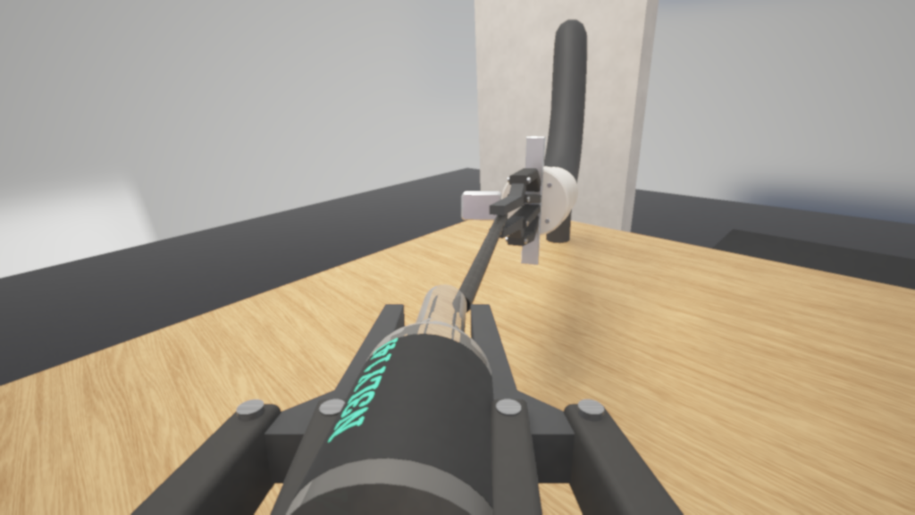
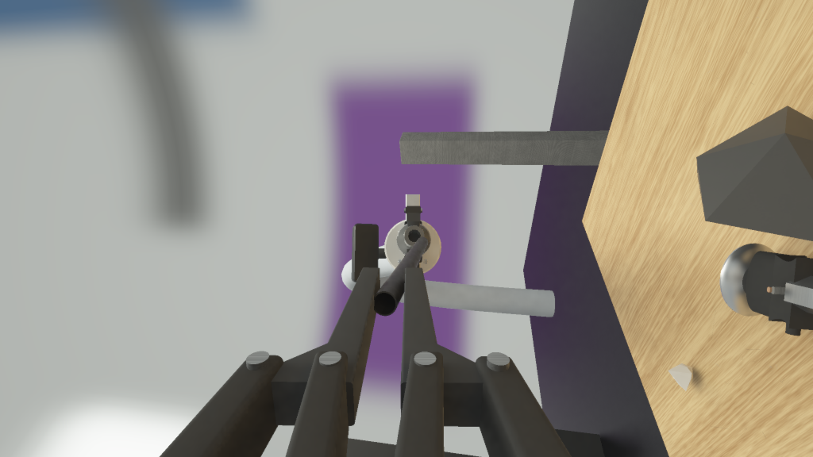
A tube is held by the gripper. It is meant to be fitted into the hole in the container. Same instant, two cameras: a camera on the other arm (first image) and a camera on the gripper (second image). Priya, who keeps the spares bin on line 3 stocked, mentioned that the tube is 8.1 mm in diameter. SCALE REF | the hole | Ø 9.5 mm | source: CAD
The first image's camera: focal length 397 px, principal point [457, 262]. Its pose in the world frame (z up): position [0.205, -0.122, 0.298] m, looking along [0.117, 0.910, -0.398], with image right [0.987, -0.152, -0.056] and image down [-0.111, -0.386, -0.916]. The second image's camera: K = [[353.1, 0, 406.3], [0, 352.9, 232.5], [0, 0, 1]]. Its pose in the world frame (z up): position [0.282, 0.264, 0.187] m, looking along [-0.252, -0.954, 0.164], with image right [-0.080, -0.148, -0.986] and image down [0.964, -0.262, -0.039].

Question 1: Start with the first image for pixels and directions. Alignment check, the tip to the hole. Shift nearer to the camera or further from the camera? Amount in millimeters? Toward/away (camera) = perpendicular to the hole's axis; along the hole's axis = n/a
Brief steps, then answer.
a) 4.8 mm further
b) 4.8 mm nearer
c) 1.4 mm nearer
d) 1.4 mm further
Tip at [461, 304], hole at [444, 304]
Gap along the axis ≈ 14.9 mm
Pushed straight in, it lands at [460, 319]
Its miss has a component of 12.1 px further from the camera
Scale that way ≈ 2.51 px/mm
Offset = 12.1 / 2.51 = 4.8 mm
Answer: b
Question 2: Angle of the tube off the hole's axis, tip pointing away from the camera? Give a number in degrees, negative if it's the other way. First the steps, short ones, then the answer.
Tip at [461, 304]
50 mm back along its center line: [481, 260]
If it were straight, that would be at [464, 270]
The difference has a component of 12.8 px nearer to the camera
At about 1.83 px/mm, that's 12.8 / 1.83 = 7.0 mm
Its rear end leans asin(7.0 / 50) = 8° that way, so its tip points further from the camera
Answer: 8
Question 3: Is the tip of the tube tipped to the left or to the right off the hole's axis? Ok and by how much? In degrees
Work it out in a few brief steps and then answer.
Tip at [461, 304]
50 mm back along its center line: [481, 260]
If it were straight, that would be at [464, 270]
The difference has a component of 15.2 px to the right
At about 1.9 px/mm, that's 15.2 / 1.9 = 8.0 mm
Its rear end leans asin(8.0 / 50) = 9° that way, so its tip points to the left
Answer: 9° left
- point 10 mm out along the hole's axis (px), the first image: [446, 295]
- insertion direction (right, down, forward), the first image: [-0.04, 0.26, -0.96]
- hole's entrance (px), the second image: [414, 235]
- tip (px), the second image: [422, 242]
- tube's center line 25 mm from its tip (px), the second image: [419, 247]
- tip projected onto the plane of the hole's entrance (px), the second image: [421, 243]
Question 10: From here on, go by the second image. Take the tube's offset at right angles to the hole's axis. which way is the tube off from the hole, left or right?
right
